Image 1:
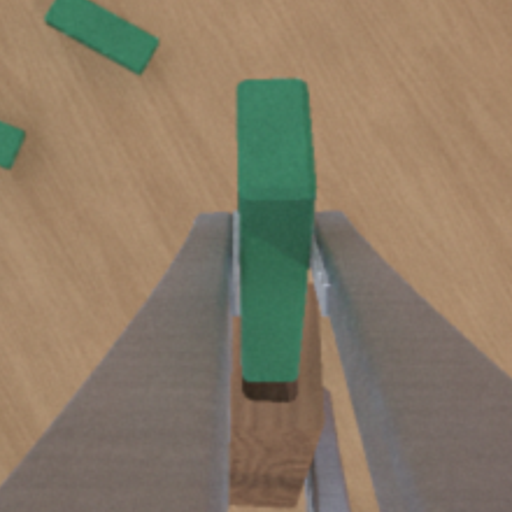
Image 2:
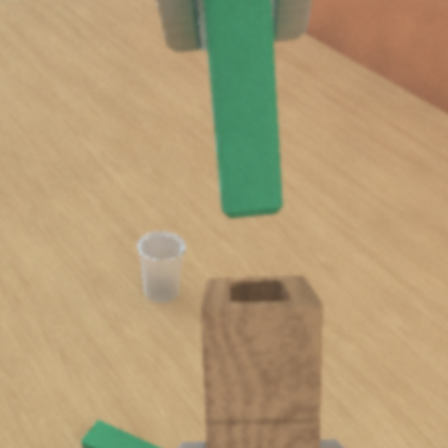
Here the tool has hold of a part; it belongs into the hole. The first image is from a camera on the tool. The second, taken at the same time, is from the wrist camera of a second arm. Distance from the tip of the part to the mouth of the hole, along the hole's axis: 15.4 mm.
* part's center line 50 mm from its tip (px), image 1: (273, 178)
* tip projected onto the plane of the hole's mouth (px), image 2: (251, 293)
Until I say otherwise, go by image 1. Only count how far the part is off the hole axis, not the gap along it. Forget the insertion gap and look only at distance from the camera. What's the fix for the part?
Move it away from the camera.
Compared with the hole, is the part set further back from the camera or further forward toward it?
Further forward
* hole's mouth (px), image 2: (258, 290)
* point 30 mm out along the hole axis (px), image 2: (256, 130)
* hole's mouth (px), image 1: (269, 349)
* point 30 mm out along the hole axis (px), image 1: (282, 278)
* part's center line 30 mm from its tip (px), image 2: (237, 36)
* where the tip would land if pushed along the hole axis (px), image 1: (262, 363)
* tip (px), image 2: (250, 213)
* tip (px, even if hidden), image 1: (268, 330)
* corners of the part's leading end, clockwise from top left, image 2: (226, 212), (267, 207), (277, 214), (229, 219)
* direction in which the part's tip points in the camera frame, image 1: [0.06, 0.64, 0.77]
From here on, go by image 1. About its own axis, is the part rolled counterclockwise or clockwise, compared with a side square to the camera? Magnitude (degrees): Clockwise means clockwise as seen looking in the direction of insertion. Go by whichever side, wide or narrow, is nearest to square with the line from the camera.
counterclockwise, 3.6 deg
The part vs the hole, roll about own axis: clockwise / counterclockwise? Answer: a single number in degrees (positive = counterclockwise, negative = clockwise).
1.7
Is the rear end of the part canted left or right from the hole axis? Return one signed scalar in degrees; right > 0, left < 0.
-3.4
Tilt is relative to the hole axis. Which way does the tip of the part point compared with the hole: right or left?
Right
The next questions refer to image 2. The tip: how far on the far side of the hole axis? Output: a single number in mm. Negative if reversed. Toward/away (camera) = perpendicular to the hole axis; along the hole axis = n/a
-3.4
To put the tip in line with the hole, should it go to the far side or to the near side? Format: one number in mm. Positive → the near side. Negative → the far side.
-3.4
